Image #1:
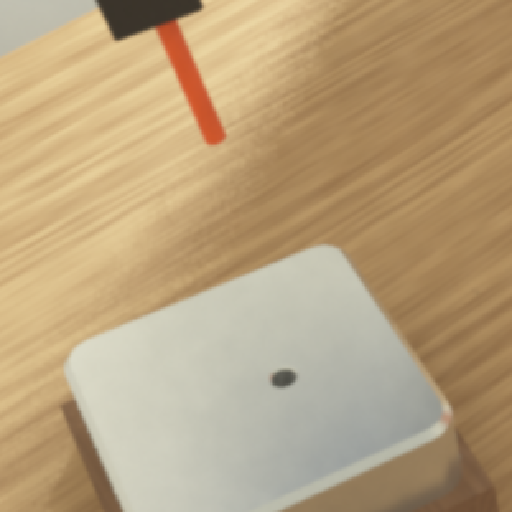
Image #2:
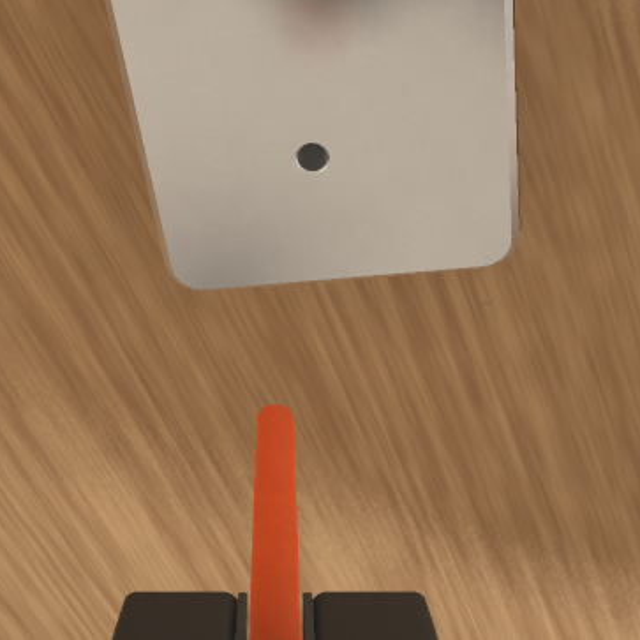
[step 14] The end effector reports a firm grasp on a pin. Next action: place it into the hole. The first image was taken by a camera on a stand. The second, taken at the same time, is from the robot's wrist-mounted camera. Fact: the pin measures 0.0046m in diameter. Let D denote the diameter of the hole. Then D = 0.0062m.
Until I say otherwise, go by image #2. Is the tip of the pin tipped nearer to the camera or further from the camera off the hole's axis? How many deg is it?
further, 7°
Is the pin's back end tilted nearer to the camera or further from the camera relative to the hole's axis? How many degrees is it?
nearer, 7°
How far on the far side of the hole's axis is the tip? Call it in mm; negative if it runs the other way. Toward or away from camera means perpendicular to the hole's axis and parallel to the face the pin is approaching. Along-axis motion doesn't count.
0
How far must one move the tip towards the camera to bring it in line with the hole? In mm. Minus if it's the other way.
0
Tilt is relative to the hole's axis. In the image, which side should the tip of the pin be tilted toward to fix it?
Right
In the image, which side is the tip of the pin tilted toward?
Left
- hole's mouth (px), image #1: (283, 377)
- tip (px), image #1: (216, 140)
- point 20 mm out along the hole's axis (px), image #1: (267, 318)
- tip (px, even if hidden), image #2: (275, 417)
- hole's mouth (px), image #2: (312, 158)
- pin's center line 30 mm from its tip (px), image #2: (275, 617)
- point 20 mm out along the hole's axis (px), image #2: (309, 205)
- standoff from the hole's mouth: 76 mm
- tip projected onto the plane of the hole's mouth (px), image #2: (300, 156)
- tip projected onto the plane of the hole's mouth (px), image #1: (283, 384)
